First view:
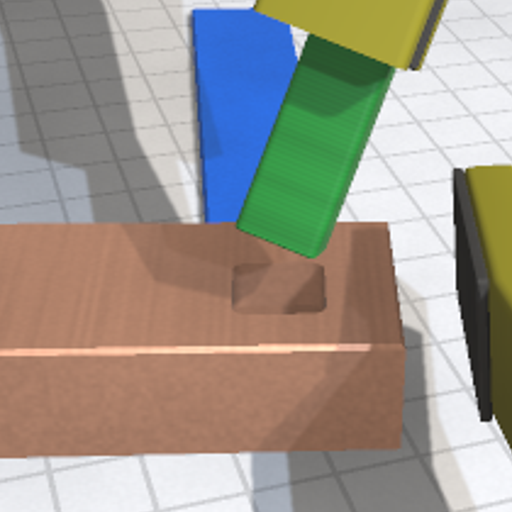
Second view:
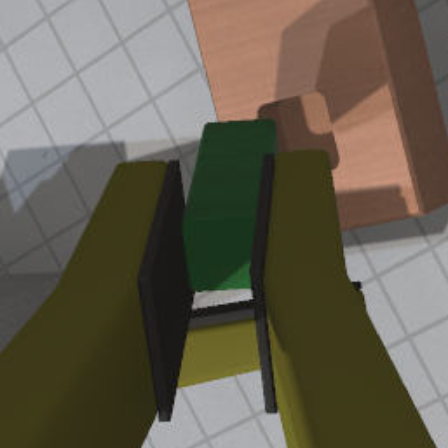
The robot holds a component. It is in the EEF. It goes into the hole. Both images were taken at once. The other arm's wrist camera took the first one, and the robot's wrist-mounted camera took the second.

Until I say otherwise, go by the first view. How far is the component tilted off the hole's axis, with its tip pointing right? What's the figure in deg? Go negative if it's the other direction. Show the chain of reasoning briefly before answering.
Tip at (280, 239)
20 mm back along its center line: (342, 79)
If it were straight, that would be at (280, 84)
The difference has a component of 63.8 px right
At about 8.89 px/mm, that's 63.8 / 8.89 = 7.2 mm
Its tail end leans asin(7.2 / 20) = 21° that way, so its tip points left
So: -21
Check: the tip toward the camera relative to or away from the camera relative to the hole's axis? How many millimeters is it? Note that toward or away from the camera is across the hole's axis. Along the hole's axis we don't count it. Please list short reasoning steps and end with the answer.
The first view: tip at (280, 239), hole at (278, 287)
The second view: tip at (243, 153), hole at (297, 136)
Let g be the gap along the axis, d the offset away from the first view's camera, and s the offset to the right in the first view
s ≈ 0.2 mm
In the first view it looks 5.7 mm out along the axis: 0.84 g + 0.55 d = 5.7
In the second view it looks 7.9 mm out along the axis: 0.48 g - 0.88 d + 0.04 s = 7.9
Solving: g = 9.3 mm, d = -3.9 mm
So: toward, 3.9 mm
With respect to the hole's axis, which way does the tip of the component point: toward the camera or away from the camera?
toward
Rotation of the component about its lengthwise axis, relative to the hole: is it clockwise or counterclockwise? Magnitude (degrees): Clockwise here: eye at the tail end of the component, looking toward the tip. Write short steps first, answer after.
Across its tip, its midline runs from (241, 223) to (320, 255)
Matched to the hole, that would run from (240, 224) to (320, 253)
So it's rolled about 15° clockwise
So: clockwise, 15°
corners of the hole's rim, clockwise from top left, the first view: (233, 263), (324, 262), (327, 313), (230, 314)
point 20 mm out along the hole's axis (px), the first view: (278, 143)
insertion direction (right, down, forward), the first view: [-0.05, 0.87, 0.49]
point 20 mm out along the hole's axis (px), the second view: (227, 157)
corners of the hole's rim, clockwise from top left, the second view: (254, 106), (322, 89), (342, 167), (273, 183)
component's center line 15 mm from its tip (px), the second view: (235, 200)
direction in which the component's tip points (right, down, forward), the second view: [-0.07, -0.41, 0.91]
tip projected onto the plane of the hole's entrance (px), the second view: (275, 144)
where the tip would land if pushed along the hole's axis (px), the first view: (280, 305)
